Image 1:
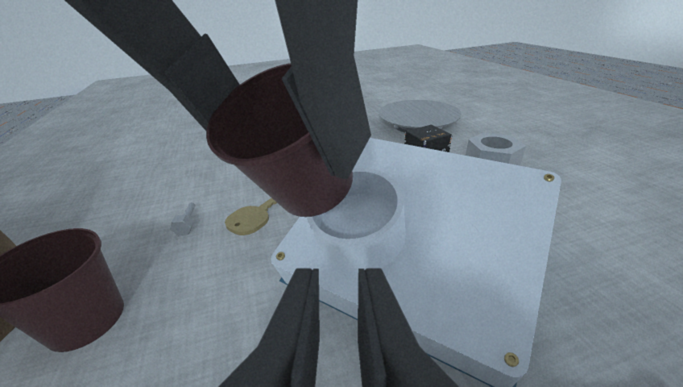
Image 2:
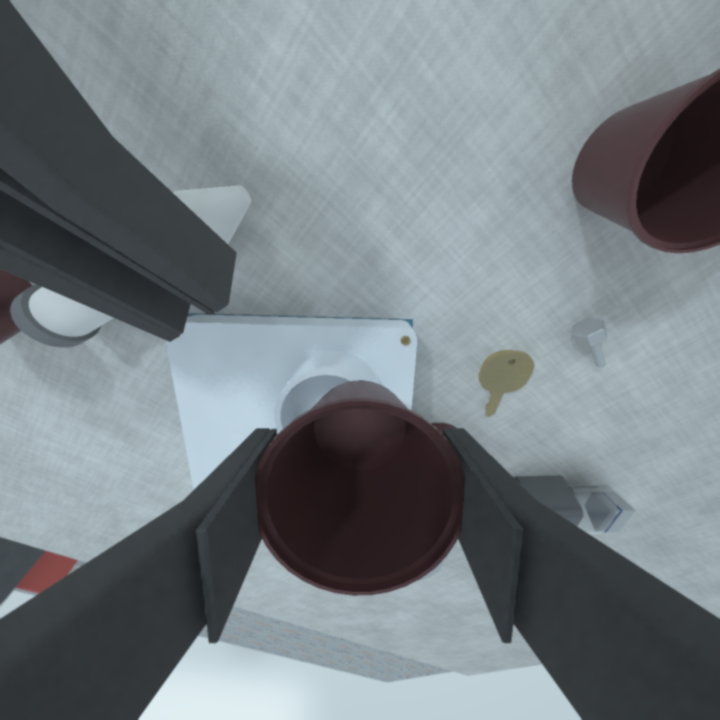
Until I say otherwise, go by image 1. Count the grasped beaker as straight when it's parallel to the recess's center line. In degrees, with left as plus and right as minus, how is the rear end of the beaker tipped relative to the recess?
+7°

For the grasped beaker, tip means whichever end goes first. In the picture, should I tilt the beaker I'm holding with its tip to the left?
Yes

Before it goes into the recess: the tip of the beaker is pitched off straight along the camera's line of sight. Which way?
Away from the lens

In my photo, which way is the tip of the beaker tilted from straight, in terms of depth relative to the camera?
Away from the camera

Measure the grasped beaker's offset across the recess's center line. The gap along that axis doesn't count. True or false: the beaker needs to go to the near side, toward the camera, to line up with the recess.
True

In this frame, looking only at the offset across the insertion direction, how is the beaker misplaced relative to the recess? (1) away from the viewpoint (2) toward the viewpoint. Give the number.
1

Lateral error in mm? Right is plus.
-14 mm

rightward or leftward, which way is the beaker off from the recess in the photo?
leftward

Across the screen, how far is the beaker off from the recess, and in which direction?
14 mm to the left
